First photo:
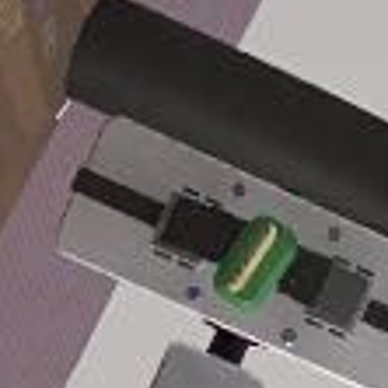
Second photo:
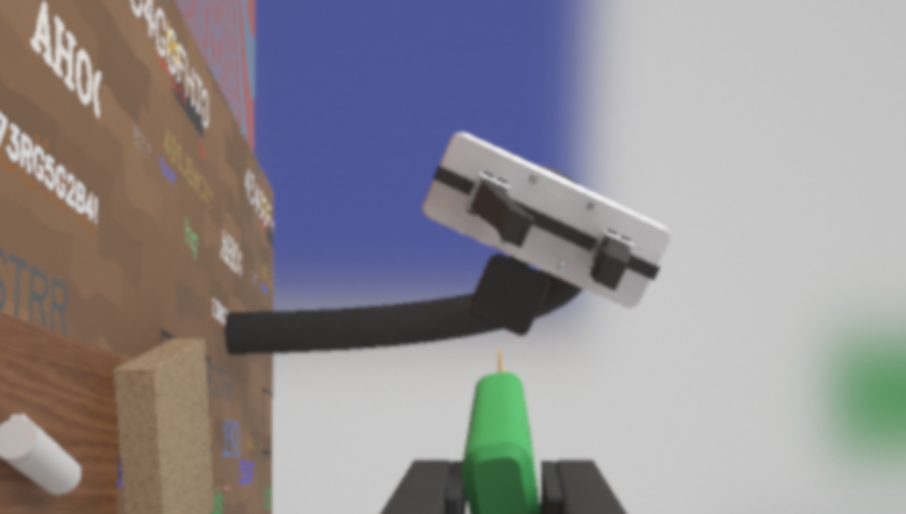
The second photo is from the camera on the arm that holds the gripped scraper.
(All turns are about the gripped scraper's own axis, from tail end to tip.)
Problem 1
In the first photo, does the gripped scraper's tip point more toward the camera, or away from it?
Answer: toward
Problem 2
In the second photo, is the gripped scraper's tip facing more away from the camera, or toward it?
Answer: away
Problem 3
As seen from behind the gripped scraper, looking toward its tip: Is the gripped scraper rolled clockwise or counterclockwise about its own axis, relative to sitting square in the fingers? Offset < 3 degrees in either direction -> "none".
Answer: counterclockwise
